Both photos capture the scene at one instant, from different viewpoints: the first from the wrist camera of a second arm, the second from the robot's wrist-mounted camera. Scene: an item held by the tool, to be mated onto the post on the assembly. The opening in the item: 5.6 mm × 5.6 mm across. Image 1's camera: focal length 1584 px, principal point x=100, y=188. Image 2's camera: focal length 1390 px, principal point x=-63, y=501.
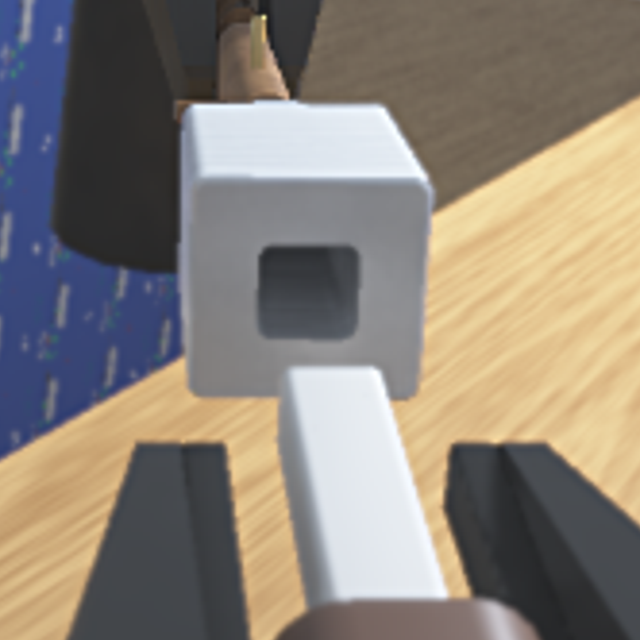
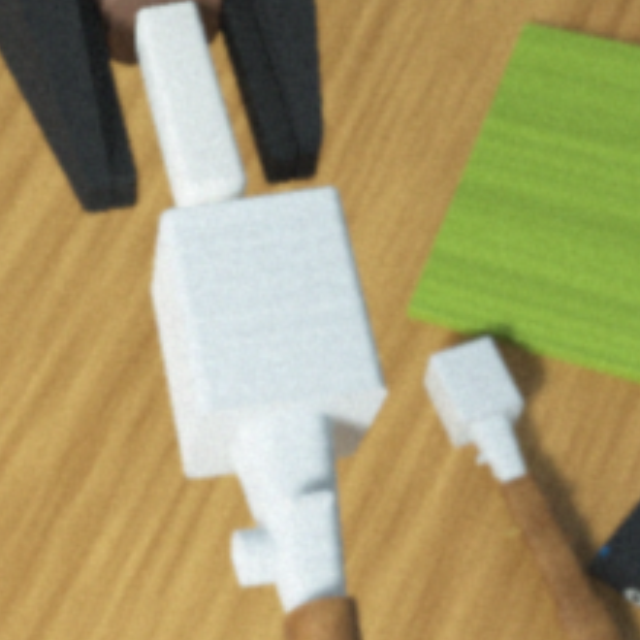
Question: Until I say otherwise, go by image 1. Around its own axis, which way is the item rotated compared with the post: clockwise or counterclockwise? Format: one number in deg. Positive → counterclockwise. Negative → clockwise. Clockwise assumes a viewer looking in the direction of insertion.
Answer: 0
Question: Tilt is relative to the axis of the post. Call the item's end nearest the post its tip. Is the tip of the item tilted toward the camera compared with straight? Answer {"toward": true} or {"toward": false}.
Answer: {"toward": true}
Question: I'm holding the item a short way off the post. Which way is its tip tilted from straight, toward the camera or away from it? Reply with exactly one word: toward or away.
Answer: toward
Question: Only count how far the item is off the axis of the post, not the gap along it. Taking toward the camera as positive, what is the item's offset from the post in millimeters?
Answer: 3.2 mm
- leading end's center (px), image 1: x=308, y=292
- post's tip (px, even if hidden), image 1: x=325, y=401
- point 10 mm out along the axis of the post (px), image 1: x=303, y=307
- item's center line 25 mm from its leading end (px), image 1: x=271, y=166
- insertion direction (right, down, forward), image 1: [0.00, 0.42, -0.91]
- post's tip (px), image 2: x=215, y=209
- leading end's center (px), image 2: x=240, y=241
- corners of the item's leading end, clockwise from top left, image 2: x=161, y=207, x=340, y=182, x=310, y=270, x=151, y=292
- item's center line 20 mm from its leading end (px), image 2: x=290, y=480
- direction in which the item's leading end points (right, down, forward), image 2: [-0.11, -0.93, 0.34]
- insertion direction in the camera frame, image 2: [-0.12, -0.87, 0.47]
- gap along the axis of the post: 6.0 mm
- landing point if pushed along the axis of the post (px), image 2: x=223, y=182
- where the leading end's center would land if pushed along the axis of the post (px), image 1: x=322, y=349
